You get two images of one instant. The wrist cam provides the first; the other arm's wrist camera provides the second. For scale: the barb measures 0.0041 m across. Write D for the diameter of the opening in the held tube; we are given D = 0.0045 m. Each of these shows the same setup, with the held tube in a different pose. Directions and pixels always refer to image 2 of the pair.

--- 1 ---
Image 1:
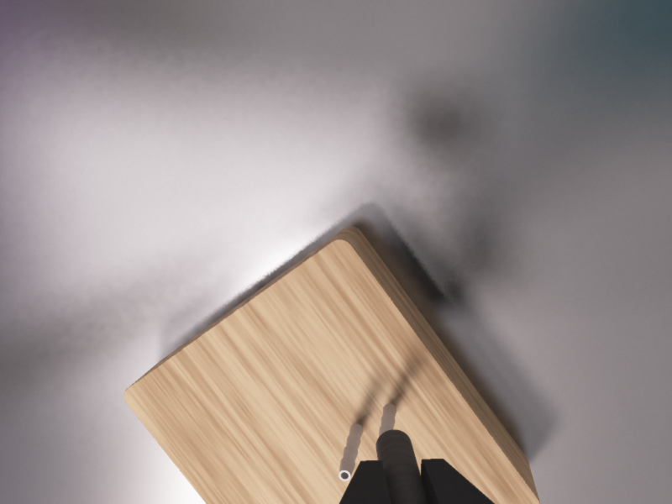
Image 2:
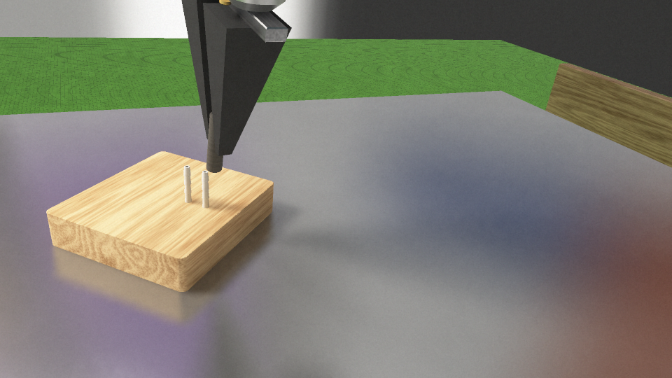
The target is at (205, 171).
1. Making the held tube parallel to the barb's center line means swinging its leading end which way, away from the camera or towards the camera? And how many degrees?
Towards, 10°

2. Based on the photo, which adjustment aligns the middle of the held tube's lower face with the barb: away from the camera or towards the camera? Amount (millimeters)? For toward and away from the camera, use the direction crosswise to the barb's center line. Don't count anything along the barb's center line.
Away, 1.3 mm
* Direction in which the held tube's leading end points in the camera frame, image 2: [-0.21, 0.78, 0.59]

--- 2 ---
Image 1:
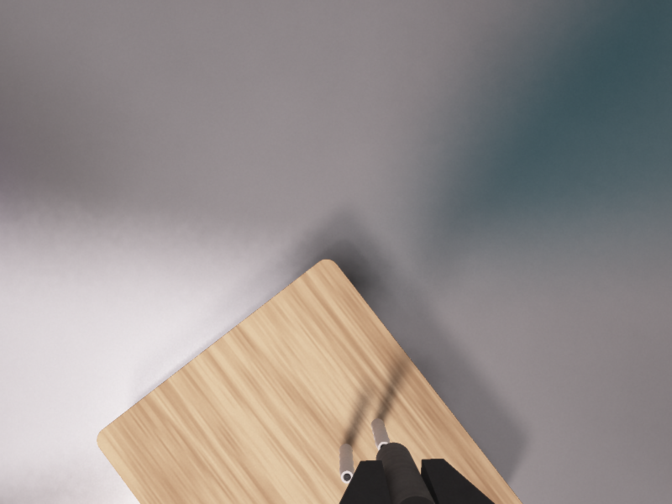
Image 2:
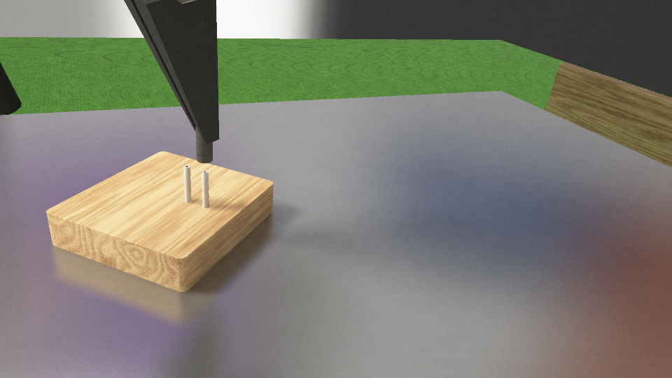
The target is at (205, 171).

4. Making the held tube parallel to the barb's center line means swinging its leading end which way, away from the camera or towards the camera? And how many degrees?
Towards, 1°

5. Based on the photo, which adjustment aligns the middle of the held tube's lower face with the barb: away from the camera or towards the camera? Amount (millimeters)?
Away, 1.8 mm
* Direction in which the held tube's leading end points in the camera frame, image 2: [-0.11, 0.87, 0.48]

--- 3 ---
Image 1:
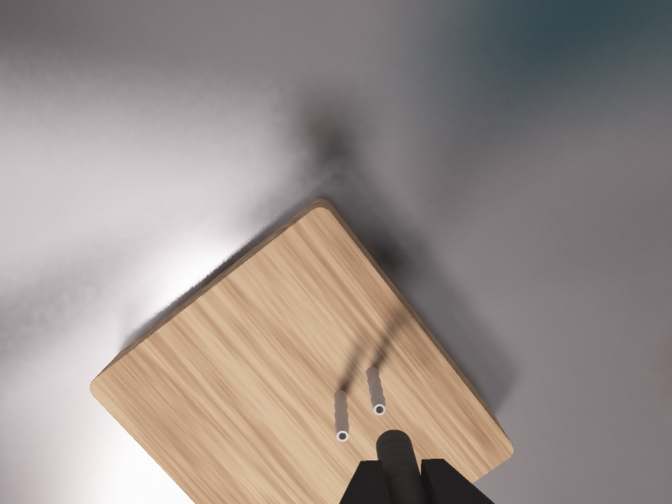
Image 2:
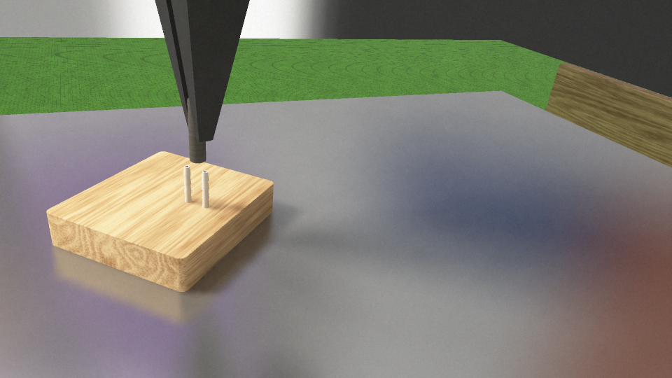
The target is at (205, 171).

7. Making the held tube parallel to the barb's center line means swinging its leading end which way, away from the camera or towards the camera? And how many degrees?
0°

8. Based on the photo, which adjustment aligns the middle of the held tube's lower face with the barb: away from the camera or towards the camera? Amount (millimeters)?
Away, 3.9 mm
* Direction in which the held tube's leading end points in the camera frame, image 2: [-0.10, 0.88, 0.46]

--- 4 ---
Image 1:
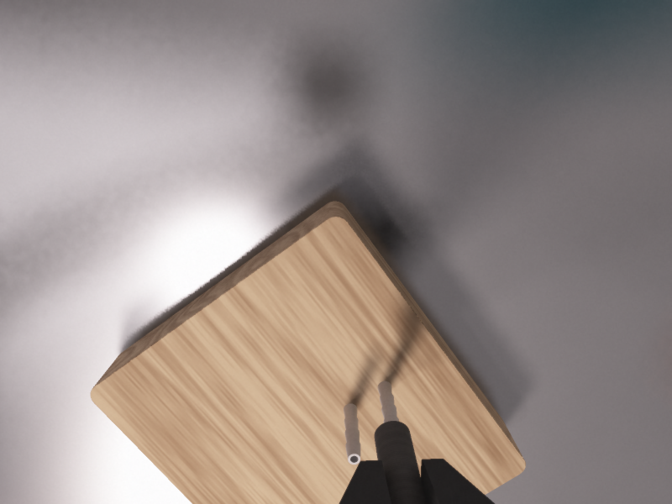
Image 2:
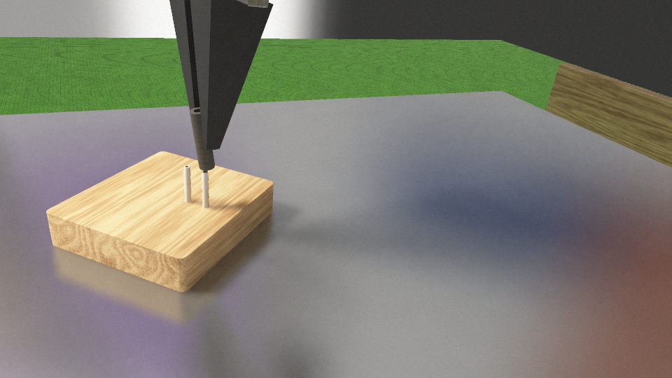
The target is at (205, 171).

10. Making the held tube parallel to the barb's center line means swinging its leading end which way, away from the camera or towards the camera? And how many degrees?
Towards, 4°

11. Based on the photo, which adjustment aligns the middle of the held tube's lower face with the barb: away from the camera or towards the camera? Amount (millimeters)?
Towards, 1.2 mm
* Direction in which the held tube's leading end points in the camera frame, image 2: [0.00, 0.84, 0.55]

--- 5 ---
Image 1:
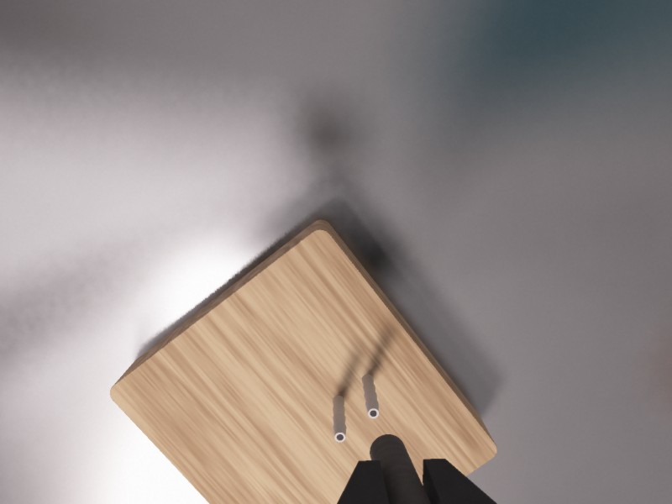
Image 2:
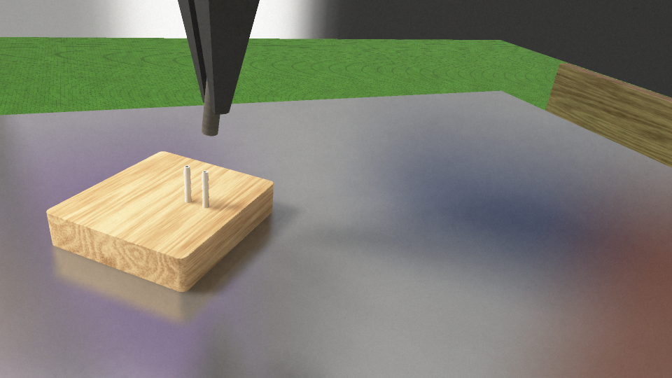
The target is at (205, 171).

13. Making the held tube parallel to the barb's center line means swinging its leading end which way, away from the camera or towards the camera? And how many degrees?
Towards, 2°
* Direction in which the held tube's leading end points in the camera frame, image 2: [-0.21, 0.86, 0.46]

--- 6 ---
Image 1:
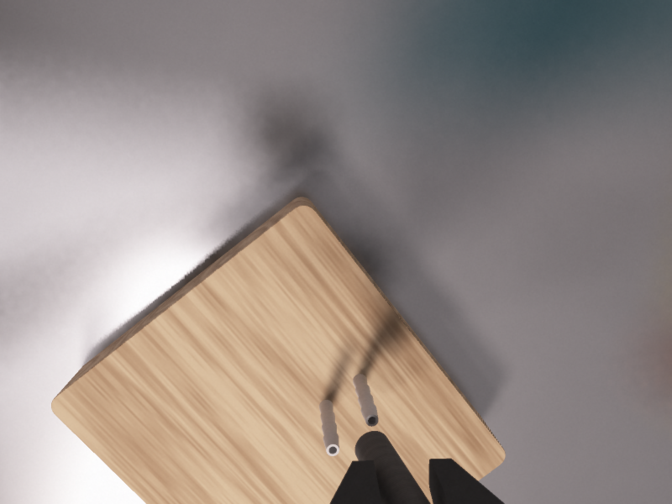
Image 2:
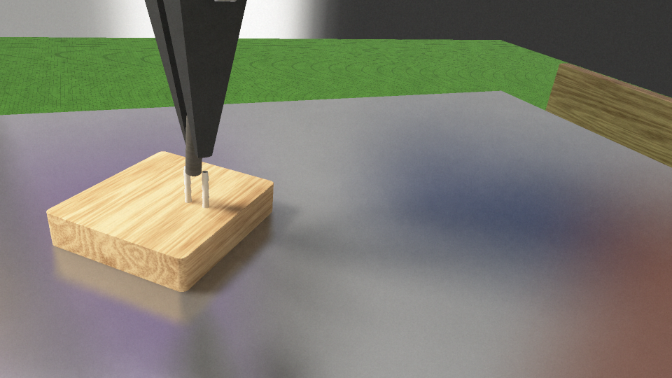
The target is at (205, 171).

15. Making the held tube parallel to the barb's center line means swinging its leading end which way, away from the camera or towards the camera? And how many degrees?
Towards, 9°

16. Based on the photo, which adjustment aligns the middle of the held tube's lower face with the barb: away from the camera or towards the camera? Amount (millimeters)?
Away, 1.8 mm
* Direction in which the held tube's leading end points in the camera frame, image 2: [-0.18, 0.80, 0.57]
